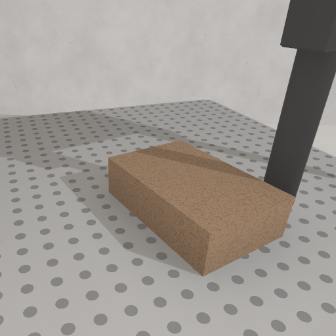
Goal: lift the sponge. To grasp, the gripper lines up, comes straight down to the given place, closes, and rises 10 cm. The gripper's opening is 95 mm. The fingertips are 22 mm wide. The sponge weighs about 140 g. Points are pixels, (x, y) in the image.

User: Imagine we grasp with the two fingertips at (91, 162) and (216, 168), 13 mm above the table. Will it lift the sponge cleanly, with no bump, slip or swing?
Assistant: No
